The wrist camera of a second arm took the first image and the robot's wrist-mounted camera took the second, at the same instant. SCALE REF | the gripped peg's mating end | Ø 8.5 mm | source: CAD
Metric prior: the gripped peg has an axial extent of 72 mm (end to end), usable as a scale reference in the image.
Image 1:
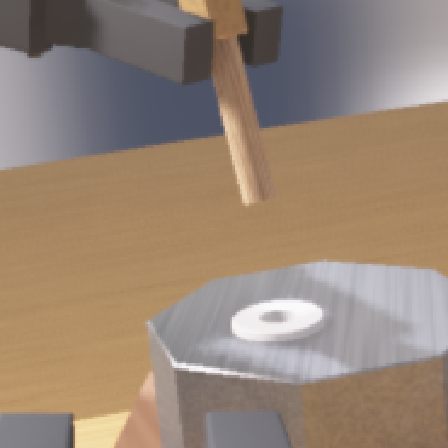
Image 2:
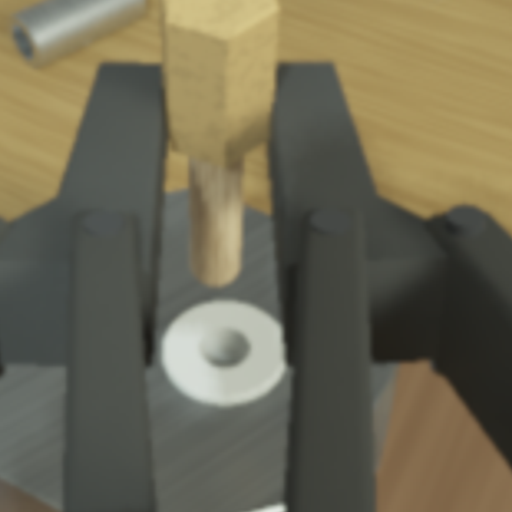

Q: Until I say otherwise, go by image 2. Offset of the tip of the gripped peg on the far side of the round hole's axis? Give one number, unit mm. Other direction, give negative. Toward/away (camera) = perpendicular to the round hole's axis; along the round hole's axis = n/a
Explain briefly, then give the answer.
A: Image 2: bottom at (214, 264), round hole at (224, 347)
Image 1: bottom at (260, 199), round hole at (277, 316)
Let g be the gap along the axis, d the offset away from image 2's camera, and s the offset to the right in image 2
s ≈ -1.7 mm
In image 2 it looks 14.6 mm out along the axis: 0.59 g + 0.81 d = 14.6
In image 1 it looks 29.9 mm out along the axis: 0.94 g - 0.24 d - 0.24 s = 29.9
Solving: g = 30.3 mm, d = -4.1 mm
Answer: -4.1
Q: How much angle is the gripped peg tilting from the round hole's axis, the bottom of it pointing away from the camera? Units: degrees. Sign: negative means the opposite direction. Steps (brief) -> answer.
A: If it were straight, the gripped peg would be seen about 40° from end-on
It's seen about 29° from end-on
Its top leans 40 - 29 = 11° closer to the camera, so its bottom points farther from the camera
Answer: 11
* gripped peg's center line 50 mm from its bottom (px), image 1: (212, 10)
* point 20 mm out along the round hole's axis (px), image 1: (270, 242)
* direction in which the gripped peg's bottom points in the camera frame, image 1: [0.25, 0.97, 0.06]
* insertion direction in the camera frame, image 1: [0.11, 0.97, 0.21]
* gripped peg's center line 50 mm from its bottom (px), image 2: (216, 93)
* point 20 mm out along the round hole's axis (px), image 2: (224, 283)
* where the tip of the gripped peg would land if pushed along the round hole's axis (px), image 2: (215, 364)
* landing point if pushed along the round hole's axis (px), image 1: (271, 311)
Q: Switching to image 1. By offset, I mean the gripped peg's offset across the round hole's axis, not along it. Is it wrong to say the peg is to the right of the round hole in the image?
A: Yes
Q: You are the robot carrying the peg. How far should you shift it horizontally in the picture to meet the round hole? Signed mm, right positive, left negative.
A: +1.6 mm
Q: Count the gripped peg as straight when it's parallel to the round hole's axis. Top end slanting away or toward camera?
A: away
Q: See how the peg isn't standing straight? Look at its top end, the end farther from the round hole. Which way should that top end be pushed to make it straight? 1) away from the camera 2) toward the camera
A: 2
